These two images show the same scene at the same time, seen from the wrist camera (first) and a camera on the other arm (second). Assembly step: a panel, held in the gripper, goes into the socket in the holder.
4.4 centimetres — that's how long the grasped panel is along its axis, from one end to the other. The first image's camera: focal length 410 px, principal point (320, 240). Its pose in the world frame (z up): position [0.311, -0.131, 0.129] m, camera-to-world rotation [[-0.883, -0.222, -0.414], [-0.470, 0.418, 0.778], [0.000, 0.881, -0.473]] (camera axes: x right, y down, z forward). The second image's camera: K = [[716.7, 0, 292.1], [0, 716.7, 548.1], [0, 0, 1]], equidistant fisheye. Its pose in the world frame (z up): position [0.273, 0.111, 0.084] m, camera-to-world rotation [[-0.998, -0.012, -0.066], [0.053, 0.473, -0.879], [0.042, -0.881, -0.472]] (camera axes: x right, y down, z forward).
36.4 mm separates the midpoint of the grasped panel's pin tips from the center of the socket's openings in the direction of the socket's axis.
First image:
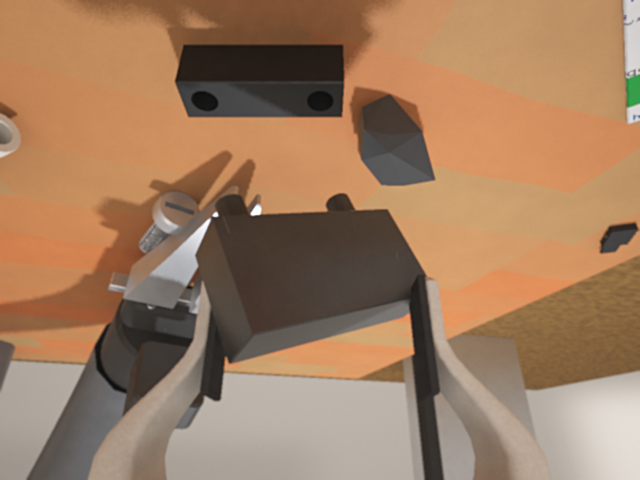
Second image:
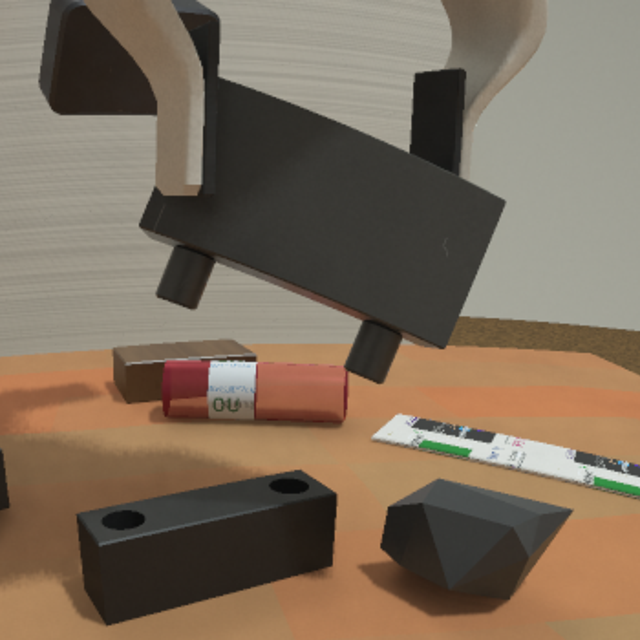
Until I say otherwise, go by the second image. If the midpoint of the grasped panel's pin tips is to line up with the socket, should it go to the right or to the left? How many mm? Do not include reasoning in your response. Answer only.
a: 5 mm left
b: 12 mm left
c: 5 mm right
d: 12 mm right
b
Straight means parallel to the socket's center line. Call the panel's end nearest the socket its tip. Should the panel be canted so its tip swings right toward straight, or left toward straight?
Right
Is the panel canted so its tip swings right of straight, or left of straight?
Left
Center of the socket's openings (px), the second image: (210, 501)
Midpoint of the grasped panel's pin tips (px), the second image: (269, 339)
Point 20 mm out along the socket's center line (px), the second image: (210, 414)
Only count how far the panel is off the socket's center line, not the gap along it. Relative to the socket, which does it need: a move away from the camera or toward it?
away
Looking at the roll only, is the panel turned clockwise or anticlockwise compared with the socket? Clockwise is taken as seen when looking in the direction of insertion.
Clockwise
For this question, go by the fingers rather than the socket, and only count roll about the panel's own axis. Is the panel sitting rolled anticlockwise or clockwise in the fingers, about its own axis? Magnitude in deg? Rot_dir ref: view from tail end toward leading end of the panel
29 degrees clockwise
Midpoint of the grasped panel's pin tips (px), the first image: (287, 201)
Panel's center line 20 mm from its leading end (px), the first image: (310, 252)
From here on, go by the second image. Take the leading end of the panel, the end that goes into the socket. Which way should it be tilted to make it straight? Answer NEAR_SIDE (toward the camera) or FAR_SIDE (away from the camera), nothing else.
FAR_SIDE
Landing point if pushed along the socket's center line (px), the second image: (264, 506)
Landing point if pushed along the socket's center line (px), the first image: (291, 117)
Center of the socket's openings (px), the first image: (262, 101)
